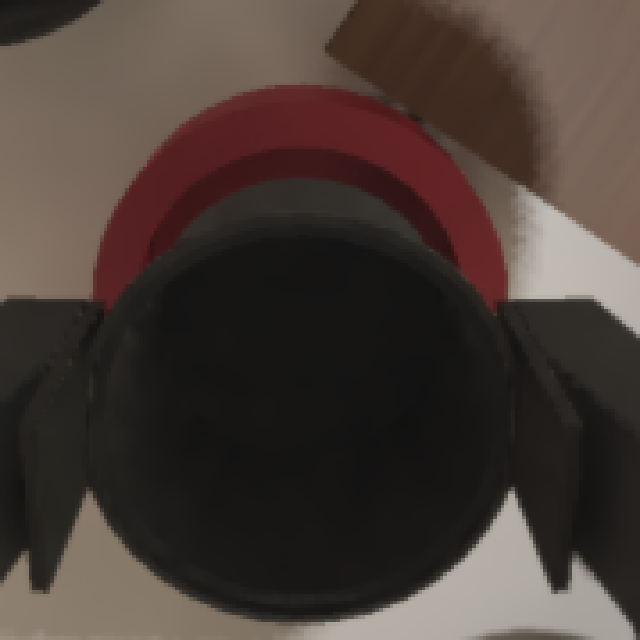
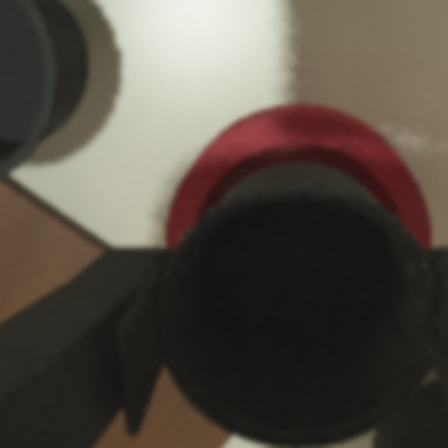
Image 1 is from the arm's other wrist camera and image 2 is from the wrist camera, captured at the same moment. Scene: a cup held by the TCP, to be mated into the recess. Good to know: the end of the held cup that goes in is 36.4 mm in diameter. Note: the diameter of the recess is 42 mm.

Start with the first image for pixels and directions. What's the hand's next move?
It's lined up and straight, so slide it straight in.
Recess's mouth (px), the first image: (300, 308)
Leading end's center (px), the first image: (300, 322)
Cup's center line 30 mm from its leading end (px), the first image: (300, 411)
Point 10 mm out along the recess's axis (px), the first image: (300, 332)
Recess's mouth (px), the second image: (298, 247)
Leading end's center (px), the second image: (298, 256)
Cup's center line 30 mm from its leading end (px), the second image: (298, 312)
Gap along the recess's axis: 6 mm
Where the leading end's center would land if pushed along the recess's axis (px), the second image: (298, 247)
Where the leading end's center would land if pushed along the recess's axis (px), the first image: (300, 308)
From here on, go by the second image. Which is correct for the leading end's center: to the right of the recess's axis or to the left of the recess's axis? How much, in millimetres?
0 mm
